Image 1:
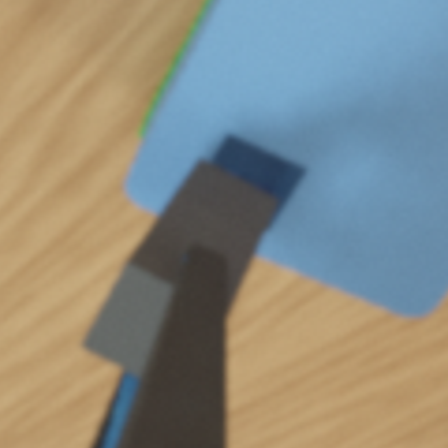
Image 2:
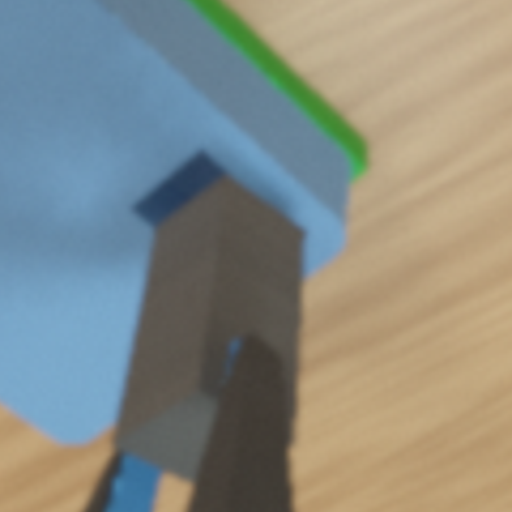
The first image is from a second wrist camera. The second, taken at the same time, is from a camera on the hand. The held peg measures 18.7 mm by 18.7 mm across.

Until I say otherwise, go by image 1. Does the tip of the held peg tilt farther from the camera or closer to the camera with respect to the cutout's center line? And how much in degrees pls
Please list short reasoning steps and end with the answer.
If it were straight, the held peg would be seen about 38° from end-on
It's seen about 30° from end-on
Its tail end leans 38 - 30 = 8° closer to the camera, so its tip points farther from the camera
Answer: 8° farther
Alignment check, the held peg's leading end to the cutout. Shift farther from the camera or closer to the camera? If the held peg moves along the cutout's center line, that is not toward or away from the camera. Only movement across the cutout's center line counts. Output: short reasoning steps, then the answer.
Image 1: tip at [219, 213], cutout at [248, 183]
Image 2: tip at [231, 228], cutout at [203, 212]
Let g be the gap along the axis, d the offset away from image 1's camera, and s the offset to the right in image 1
s ≈ -4.7 mm
In image 1 it looks 7.0 mm out along the axis: 0.58 g + 0.81 d + 0.02 s = 7.0
In image 2 it looks 1.4 mm out along the axis: 0.56 g - 0.81 d - 0.18 s = 1.4
Solving: g = 6.7 mm, d = 4.0 mm
Answer: closer
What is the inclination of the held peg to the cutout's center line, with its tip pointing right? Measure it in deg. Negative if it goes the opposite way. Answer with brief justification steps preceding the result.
Tip at [219, 213]
30 mm back along its center line: [177, 288]
If it were straight, that would be at [197, 315]
The difference has a component of 24.8 px left
At about 5.69 px/mm, that's 24.8 / 5.69 = 4.4 mm
Its tail end leans asin(4.4 / 30) = 8° that way, so its tip points right
Answer: 8
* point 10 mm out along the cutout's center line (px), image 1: [243, 211]
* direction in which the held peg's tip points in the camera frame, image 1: [0.09, -0.29, 0.95]
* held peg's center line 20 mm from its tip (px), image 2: [220, 317]
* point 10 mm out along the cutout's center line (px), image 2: [193, 243]
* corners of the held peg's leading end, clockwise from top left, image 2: [155, 227], [227, 173], [306, 229], [234, 278]
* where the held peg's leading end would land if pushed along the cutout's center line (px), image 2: [236, 208]
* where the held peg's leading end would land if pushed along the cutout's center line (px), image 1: [224, 194]
